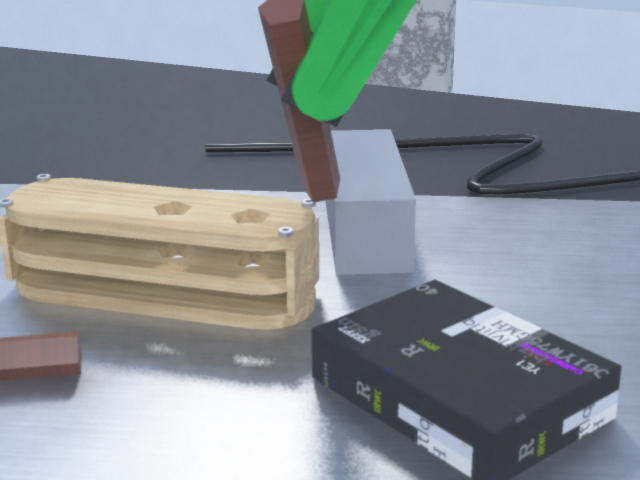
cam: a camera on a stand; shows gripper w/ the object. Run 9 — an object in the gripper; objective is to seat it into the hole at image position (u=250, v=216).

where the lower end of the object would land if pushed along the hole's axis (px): [322, 204]
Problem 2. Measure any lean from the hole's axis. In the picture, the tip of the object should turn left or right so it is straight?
left
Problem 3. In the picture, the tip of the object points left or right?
right
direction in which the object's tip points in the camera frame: [0.13, 0.55, 0.83]
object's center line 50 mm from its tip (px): [303, 102]
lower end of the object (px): [322, 187]
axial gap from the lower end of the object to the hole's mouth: 7 mm
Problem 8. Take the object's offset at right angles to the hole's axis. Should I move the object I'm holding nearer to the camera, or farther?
I should move it nearer.
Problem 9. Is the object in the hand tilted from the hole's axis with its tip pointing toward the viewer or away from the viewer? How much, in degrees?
away, 33°
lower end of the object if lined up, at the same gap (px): [249, 198]
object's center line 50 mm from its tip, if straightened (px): [321, 59]
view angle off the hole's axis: 68°
